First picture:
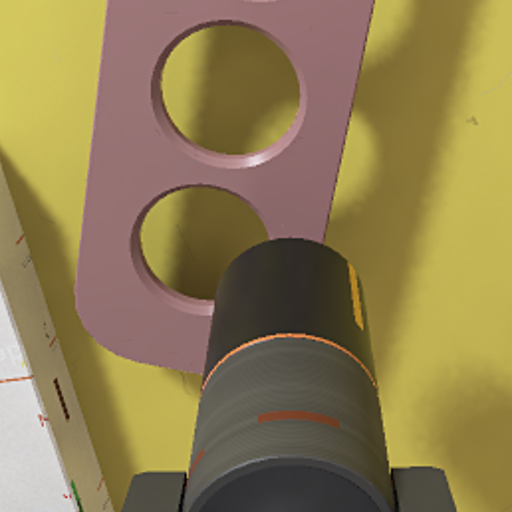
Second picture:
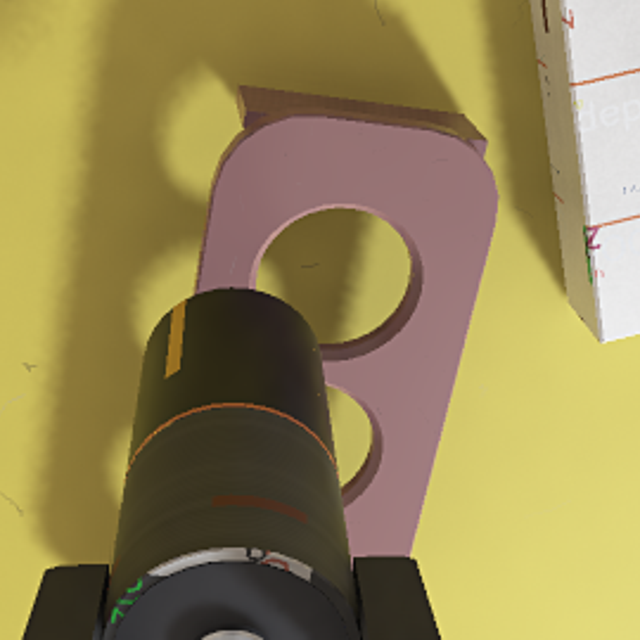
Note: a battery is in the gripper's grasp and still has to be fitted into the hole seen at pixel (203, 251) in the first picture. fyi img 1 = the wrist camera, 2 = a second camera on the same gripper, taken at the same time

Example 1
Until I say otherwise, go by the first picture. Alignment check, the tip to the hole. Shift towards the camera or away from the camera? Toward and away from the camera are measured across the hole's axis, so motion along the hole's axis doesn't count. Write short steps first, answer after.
The first picture: tip at (289, 302), hole at (203, 251)
The second picture: tip at (232, 365), hole at (336, 284)
Let g be the gap along the axis, d the offset away from the first picture's camera, and s the offset to the right in the first picture
s ≈ 17.9 mm
In the first picture it looks 3.4 mm out along the axis: 0.53 g + 0.85 d - 0.08 s = 3.4
In the second picture it looks 5.7 mm out along the axis: 0.51 g - 0.73 d - 0.46 s = 5.7
Solving: g = 18.7 mm, d = -6.0 mm
=> away
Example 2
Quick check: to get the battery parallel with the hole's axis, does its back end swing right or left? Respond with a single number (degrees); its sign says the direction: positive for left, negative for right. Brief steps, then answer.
Tip at (289, 302)
30 mm back along its center line: (289, 425)
If it were straight, that would be at (271, 425)
The difference has a component of 17.2 px right
At about 7.13 px/mm, that's 17.2 / 7.13 = 2.4 mm
Its back end leans asin(2.4 / 30) = 5° that way, so its tip points left
=> 5
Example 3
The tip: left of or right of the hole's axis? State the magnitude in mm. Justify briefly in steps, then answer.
Tip at (289, 302), hole at (203, 251)
Gap along the axis ≈ 18.8 mm
Pushed straight in, it lands at (298, 248)
Its miss has a component of 91.2 px right
Scale that way ≈ 5.08 px/mm
Offset = 91.2 / 5.08 = 18.0 mm
=> right, 18.0 mm
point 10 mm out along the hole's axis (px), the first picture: (193, 279)
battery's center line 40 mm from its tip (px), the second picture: (232, 578)
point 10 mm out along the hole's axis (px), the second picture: (348, 316)
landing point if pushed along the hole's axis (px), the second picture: (223, 299)
